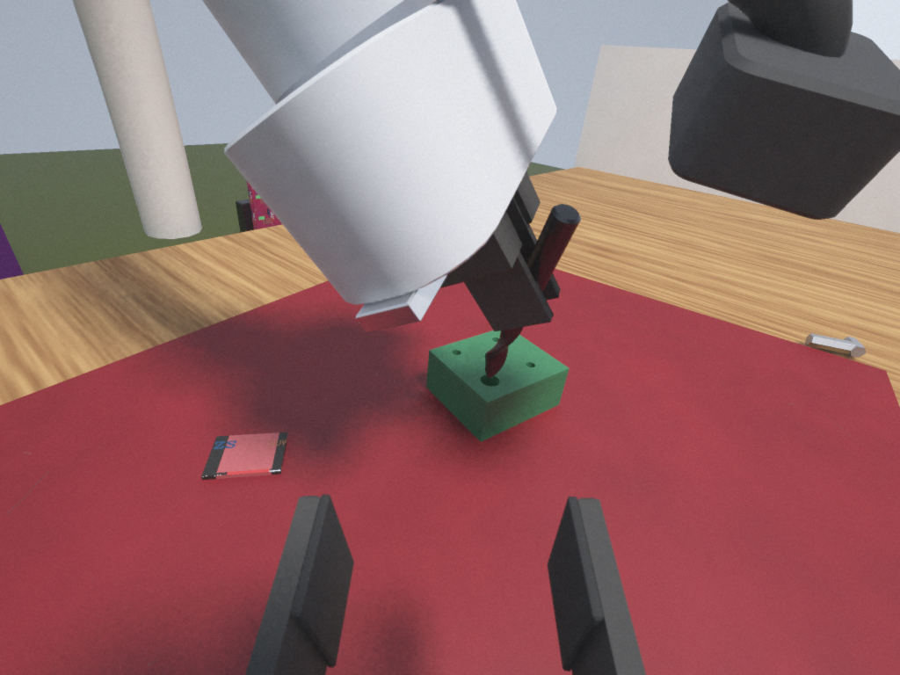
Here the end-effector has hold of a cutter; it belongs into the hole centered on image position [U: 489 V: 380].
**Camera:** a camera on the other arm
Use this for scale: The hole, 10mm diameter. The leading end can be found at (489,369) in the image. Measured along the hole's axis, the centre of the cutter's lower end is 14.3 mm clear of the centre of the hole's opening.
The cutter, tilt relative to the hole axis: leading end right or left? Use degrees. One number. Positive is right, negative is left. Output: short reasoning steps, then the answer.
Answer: Leading end at (489,369)
50 mm back along its center line: (525,297)
If it were straight, that would be at (505,270)
The difference has a component of 22.8 px right
At about 2.54 px/mm, that's 22.8 / 2.54 = 9.0 mm
Its top leans asin(9.0 / 50) = 10° that way, so its leading end points left
Answer: -10
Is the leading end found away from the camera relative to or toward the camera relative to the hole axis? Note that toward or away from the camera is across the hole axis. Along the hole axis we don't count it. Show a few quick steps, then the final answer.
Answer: Leading end at (489,369), hole at (489,380)
Gap along the axis ≈ 14.3 mm
Pushed straight in, it lands at (485,393)
Its miss has a component of 13.4 px toward the camera
Scale that way ≈ 1.22 px/mm
Offset = 13.4 / 1.22 = 11.0 mm
Answer: Toward
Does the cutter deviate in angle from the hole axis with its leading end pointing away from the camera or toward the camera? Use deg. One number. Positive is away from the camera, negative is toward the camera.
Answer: 19
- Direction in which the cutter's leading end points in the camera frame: [-0.20, 0.61, 0.77]
